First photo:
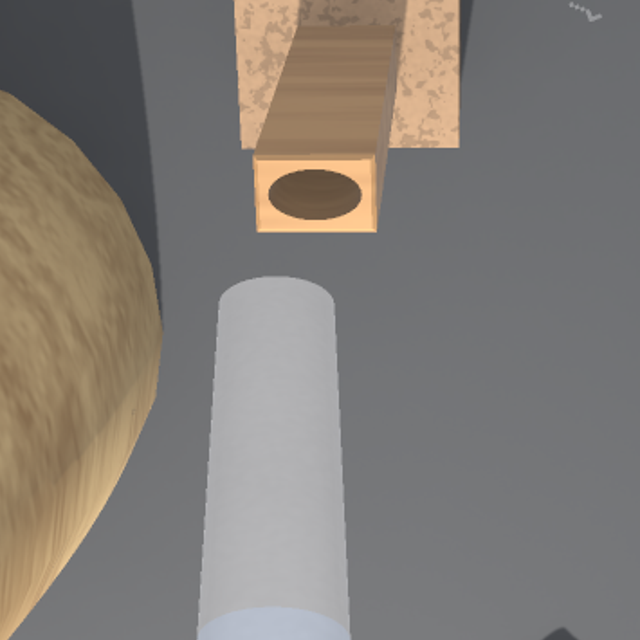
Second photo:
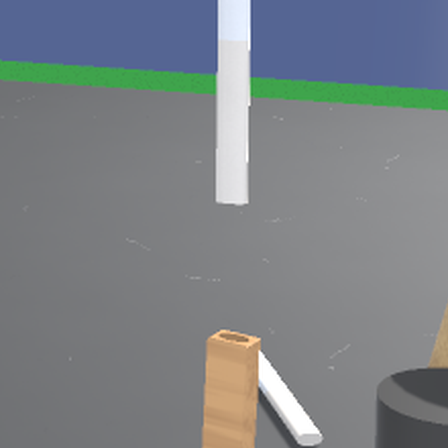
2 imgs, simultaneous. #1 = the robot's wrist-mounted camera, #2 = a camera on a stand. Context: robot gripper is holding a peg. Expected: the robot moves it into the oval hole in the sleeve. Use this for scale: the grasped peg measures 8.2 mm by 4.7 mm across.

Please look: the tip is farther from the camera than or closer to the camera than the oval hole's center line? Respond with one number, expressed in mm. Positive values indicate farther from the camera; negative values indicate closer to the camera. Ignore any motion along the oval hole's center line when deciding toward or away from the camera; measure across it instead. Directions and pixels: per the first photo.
-4.4
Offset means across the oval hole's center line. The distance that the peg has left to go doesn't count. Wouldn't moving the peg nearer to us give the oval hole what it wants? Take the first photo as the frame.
No
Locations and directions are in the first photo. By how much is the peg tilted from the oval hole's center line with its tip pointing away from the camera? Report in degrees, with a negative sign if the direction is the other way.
-4
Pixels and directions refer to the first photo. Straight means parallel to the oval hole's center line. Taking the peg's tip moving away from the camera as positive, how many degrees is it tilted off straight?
-4°
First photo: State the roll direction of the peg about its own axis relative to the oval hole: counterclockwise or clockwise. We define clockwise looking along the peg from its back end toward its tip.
clockwise
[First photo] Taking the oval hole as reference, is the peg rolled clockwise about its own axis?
yes
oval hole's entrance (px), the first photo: (314, 194)
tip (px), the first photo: (276, 305)
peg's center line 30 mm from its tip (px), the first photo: (274, 557)
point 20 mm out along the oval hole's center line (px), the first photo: (294, 280)
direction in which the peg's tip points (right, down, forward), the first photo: [0.00, -0.49, 0.87]
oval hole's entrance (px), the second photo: (234, 337)
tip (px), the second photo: (231, 202)
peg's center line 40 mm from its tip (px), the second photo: (234, 28)
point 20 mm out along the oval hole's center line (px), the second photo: (238, 259)
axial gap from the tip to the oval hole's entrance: 35.3 mm
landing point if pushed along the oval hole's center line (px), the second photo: (224, 342)
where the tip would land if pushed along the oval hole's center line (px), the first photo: (316, 147)
